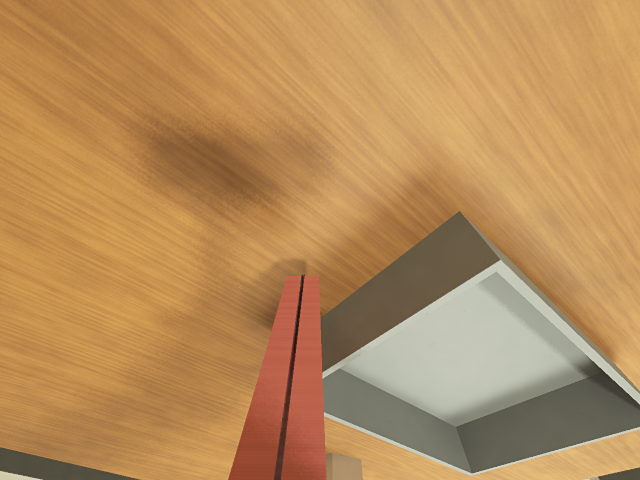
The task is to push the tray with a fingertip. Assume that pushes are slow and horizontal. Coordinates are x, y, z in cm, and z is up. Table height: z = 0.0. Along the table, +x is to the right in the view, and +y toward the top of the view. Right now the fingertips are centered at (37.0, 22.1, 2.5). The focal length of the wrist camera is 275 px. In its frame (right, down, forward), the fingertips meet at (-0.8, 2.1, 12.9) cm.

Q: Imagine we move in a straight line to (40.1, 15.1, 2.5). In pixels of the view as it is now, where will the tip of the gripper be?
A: (358, 368)

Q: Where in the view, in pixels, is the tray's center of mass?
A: (462, 369)

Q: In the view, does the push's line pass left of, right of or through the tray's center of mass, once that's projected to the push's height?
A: Left of it

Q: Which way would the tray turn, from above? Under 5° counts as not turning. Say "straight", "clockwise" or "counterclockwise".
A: counterclockwise
